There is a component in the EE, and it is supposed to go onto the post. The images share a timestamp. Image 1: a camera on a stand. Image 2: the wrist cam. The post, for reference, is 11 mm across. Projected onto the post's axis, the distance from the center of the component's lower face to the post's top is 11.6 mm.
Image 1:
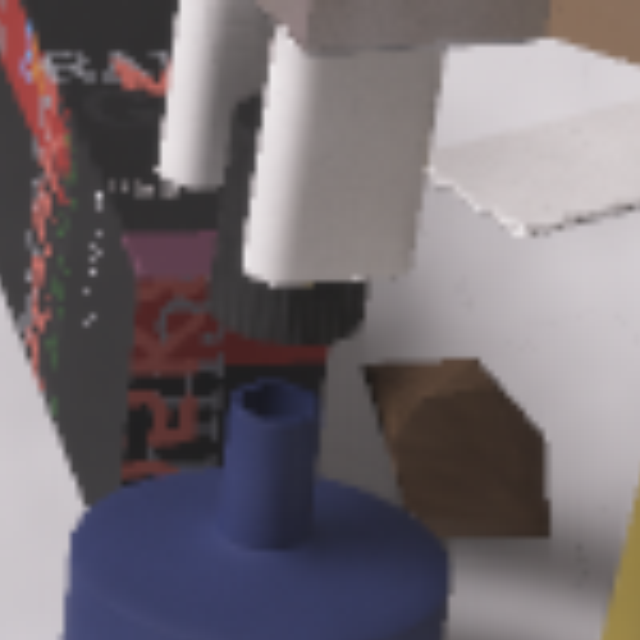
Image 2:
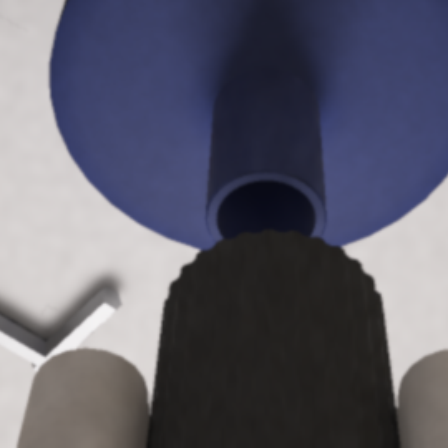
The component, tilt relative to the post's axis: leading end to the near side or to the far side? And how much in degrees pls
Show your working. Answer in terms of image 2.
If it were straight, the component would be seen about 45° from end-on
It's seen about 42° from end-on
Its rear end leans 45 - 42 = 3° to the near side, so its leading end points to the far side
So: far side, 3 degrees
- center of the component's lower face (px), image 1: (284, 312)
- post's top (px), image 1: (277, 402)
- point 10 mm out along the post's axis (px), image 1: (285, 322)
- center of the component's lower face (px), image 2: (273, 318)
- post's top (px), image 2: (266, 219)
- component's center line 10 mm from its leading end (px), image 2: (273, 413)
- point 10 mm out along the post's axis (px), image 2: (266, 299)
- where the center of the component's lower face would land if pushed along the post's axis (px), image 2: (272, 224)
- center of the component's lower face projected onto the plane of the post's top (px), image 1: (274, 404)

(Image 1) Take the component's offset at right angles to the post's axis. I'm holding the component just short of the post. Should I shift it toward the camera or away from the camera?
I should shift it away from the camera.

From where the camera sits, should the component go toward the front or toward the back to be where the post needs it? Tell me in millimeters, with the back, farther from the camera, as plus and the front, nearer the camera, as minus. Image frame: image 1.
+0.8 mm
